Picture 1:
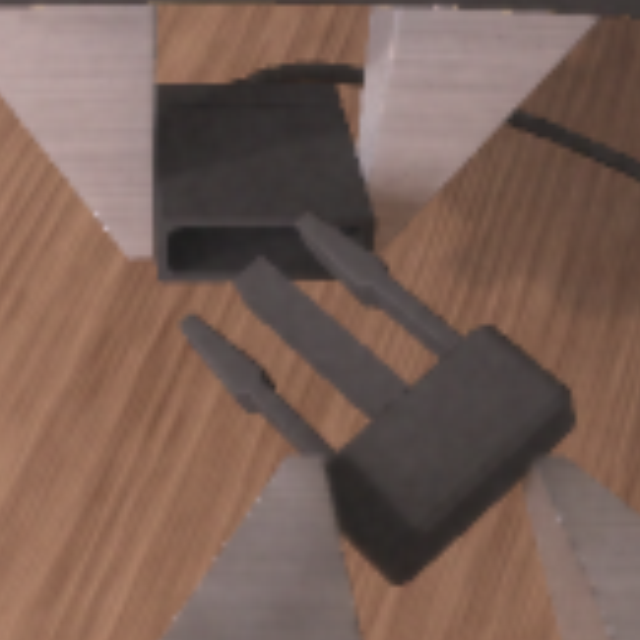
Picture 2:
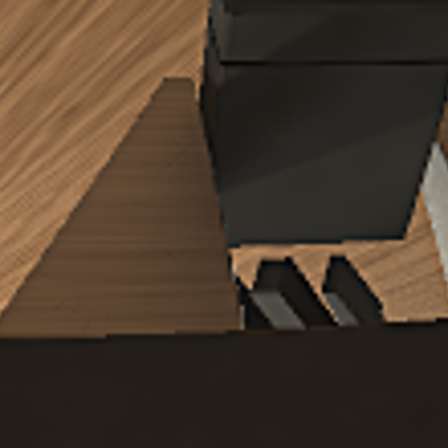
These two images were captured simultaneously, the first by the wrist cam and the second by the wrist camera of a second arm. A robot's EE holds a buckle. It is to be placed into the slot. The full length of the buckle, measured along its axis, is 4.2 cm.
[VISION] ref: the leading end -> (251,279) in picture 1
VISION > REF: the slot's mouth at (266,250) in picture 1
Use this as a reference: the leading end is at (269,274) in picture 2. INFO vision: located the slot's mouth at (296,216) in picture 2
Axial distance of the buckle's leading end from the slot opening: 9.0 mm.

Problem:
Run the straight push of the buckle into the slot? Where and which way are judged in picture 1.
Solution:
Not yet. Swing the buckle's tail end 31° to the left and 8° toward the viewer, pivoting on its leading end. Roll it 26° clockwise, as seen from its tail end. Shift the buckle 2 mm to the right and 3 mm away from the viewer. Then guide it straight in.
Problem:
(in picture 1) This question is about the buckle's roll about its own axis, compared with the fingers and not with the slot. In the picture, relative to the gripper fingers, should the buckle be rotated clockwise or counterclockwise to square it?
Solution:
It should be rotated clockwise.
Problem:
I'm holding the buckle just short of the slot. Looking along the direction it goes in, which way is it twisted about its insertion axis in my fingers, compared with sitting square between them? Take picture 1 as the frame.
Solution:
Counterclockwise
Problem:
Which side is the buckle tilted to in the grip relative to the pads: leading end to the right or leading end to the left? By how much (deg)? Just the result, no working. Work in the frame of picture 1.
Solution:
left, 32°
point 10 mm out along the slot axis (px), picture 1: (273,297)
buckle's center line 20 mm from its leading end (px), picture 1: (355,372)
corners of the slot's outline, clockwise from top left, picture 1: (167,227), (365,226), (360,272), (167,274)
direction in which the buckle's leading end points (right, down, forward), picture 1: [-0.55, -0.60, 0.57]
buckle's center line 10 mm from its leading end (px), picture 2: (296,310)
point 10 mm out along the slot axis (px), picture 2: (285,267)
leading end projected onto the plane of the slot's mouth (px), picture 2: (278,229)
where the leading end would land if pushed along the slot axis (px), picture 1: (245,237)
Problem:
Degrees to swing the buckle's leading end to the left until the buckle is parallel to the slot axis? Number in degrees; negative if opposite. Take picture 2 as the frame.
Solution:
-30
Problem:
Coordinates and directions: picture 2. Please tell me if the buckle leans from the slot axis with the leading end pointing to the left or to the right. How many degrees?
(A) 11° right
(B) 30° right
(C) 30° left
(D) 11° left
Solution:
C
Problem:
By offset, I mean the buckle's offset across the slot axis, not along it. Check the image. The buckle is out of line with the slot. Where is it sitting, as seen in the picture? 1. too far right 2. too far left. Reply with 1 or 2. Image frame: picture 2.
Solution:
2
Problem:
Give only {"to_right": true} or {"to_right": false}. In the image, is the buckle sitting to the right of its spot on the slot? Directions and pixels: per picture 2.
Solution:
{"to_right": false}
